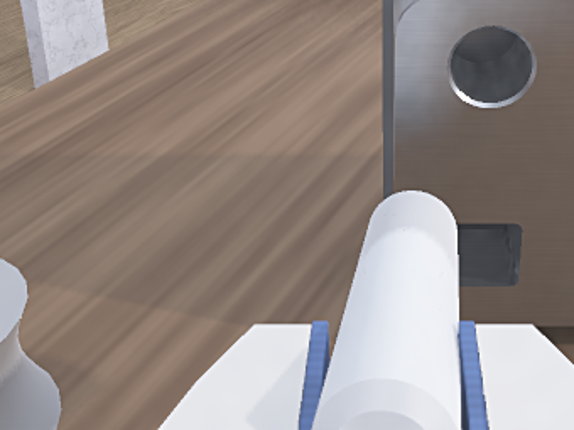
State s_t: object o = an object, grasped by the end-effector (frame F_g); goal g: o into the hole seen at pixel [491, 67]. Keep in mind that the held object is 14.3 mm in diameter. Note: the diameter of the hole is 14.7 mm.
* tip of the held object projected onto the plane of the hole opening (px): (410, 161)
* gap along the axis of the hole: 21.6 mm
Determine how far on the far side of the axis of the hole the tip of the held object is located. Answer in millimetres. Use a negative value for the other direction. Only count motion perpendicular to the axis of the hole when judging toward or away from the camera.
16.8
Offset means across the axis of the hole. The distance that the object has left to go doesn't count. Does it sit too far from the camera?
Yes.
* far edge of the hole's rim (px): (496, 104)
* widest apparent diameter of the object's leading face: 64 px
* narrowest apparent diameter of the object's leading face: 61 px
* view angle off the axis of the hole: 25 degrees
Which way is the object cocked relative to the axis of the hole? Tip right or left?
right
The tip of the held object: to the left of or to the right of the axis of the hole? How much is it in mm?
left, 16.9 mm
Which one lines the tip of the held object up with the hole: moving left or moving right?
right
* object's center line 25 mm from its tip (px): (404, 296)
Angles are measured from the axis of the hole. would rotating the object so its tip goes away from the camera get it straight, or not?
no
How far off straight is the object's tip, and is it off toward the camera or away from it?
15°, away from the camera
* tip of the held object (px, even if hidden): (413, 229)
